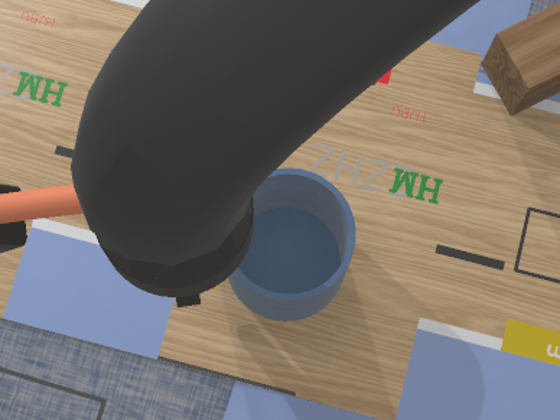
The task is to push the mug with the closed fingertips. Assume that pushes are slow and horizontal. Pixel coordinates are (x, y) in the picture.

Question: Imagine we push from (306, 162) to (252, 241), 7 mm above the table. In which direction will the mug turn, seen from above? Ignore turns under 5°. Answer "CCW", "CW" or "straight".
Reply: CCW

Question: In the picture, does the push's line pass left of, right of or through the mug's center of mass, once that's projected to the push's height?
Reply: Left of it

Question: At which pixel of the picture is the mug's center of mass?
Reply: (278, 243)

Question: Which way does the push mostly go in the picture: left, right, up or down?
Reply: down
